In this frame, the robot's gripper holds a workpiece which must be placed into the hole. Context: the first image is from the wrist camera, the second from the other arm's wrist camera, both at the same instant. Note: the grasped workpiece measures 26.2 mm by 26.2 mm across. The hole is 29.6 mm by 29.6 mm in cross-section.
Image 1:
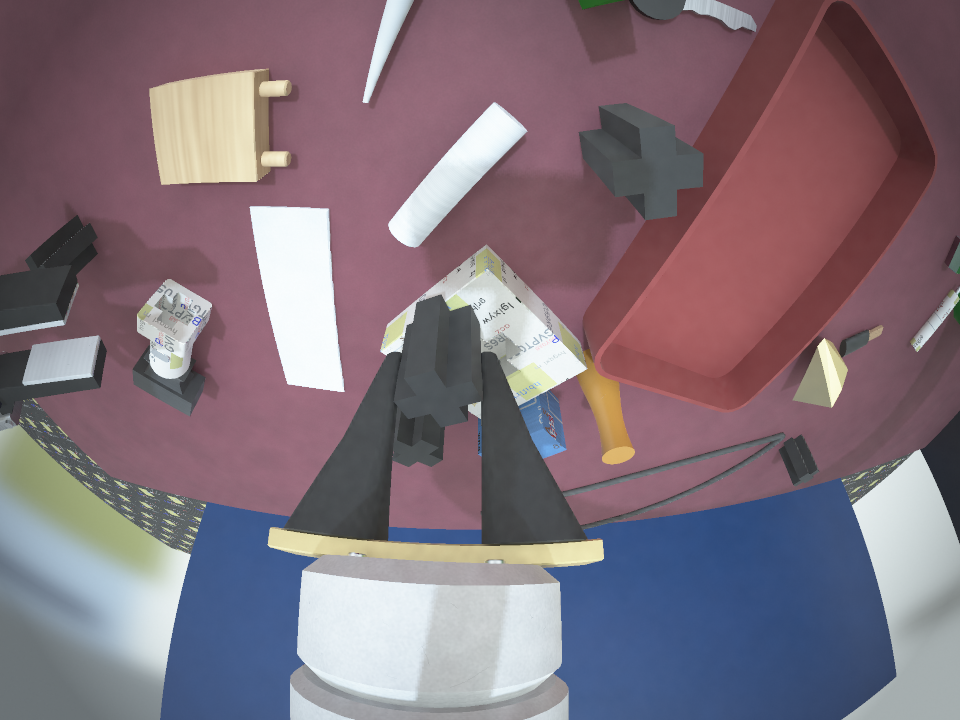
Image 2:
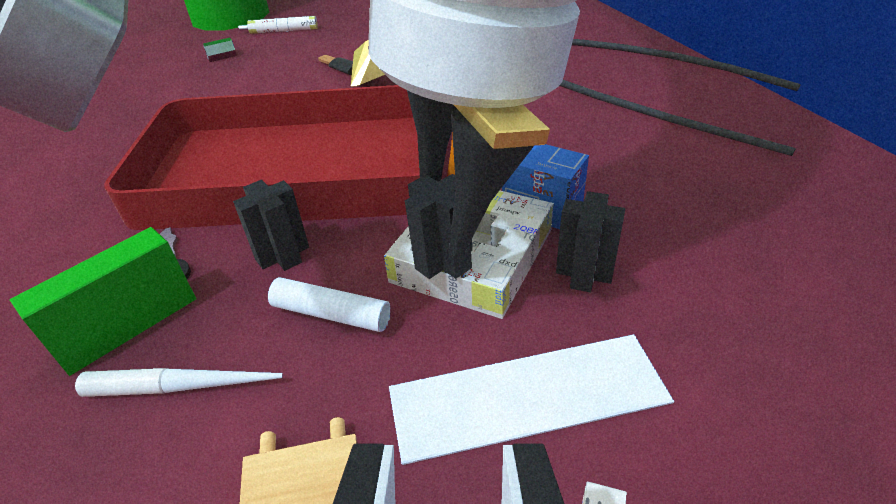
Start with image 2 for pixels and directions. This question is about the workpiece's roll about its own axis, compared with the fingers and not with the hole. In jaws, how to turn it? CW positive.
+20°
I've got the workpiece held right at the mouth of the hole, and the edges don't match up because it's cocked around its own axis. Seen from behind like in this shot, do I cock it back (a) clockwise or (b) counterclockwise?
b
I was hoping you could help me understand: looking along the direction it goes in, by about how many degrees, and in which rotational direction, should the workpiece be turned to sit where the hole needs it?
22° counterclockwise
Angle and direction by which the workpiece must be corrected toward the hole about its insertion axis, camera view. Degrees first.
22° counterclockwise
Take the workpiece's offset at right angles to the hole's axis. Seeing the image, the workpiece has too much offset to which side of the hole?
The left
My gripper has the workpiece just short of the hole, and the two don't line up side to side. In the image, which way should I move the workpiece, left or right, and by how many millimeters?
Right, 14.0 mm
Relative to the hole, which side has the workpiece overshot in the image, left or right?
Left
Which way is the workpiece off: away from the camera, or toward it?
toward
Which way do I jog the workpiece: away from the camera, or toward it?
away
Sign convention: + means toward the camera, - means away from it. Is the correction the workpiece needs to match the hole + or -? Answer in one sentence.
The correction is -.
